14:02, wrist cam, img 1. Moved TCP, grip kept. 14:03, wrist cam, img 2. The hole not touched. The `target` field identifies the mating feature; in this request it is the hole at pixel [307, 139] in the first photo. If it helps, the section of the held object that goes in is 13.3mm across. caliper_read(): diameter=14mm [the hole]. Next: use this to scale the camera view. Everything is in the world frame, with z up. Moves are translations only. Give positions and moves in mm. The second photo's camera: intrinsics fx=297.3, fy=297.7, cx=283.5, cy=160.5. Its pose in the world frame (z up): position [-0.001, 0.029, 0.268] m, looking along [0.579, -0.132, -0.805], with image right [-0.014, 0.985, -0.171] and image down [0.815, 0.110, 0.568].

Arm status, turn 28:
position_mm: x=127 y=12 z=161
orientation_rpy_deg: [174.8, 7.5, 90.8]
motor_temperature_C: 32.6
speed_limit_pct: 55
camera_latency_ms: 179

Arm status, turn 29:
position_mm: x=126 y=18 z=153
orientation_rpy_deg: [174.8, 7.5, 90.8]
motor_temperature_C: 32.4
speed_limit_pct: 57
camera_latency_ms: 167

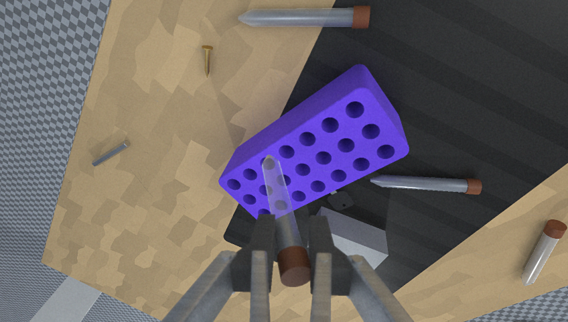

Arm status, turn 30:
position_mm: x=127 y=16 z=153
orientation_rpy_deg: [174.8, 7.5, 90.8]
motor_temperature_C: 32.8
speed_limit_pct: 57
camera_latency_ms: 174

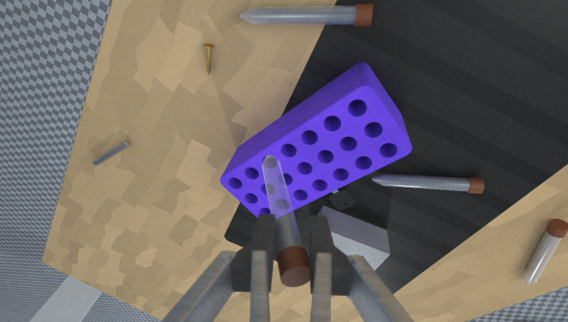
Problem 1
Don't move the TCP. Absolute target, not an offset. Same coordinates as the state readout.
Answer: x=127 y=16 z=153
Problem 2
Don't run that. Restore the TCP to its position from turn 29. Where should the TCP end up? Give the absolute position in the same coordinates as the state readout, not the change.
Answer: x=126 y=18 z=153
